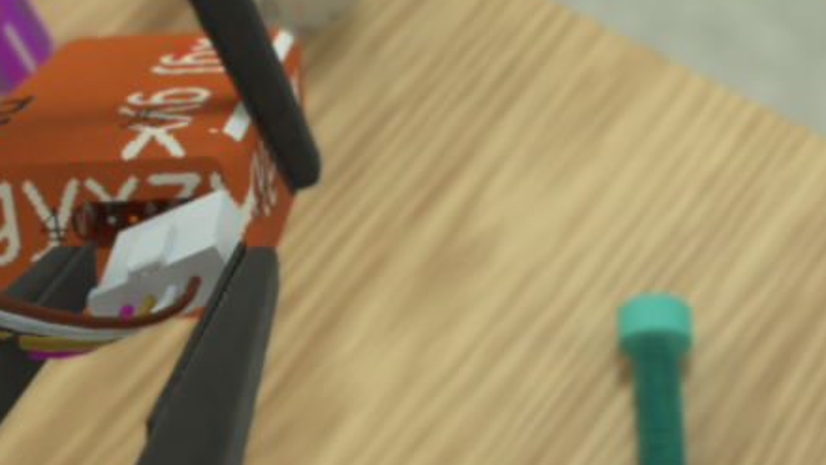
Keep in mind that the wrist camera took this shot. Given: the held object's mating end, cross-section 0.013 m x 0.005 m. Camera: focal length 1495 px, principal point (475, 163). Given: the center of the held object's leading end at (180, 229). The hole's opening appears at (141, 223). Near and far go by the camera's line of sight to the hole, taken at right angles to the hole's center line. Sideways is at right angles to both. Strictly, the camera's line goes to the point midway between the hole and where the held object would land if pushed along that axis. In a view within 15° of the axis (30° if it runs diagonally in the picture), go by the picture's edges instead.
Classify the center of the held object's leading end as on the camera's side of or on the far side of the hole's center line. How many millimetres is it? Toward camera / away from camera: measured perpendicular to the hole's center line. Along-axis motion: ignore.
Camera's side, 2.9 mm

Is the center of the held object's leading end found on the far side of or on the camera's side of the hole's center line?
Camera's side

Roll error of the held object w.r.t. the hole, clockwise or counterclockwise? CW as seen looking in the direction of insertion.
Counterclockwise

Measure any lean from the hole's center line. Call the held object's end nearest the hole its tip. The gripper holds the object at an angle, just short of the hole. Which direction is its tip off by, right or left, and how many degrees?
Left, 5.1 degrees

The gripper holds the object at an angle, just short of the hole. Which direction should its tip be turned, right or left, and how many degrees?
Right, 5.1 degrees

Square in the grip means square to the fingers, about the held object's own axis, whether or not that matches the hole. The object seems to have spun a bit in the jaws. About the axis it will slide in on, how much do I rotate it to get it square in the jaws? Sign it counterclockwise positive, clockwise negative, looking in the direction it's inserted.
-23.1°

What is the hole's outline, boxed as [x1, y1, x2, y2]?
[77, 197, 204, 249]

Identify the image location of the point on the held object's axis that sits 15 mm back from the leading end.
(164, 286)

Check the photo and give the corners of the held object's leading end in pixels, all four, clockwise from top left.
(117, 232), (223, 187), (243, 225), (138, 270)

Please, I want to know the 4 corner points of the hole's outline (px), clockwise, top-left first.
(77, 202), (199, 197), (204, 244), (84, 249)

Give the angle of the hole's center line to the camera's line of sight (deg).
24.5°

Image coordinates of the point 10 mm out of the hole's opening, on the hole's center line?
(120, 257)

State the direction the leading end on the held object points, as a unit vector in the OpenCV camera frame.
[-0.07, -0.35, 0.93]

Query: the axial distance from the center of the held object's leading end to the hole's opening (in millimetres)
2.6 mm

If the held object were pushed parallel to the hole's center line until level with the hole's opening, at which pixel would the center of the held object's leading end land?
(185, 220)
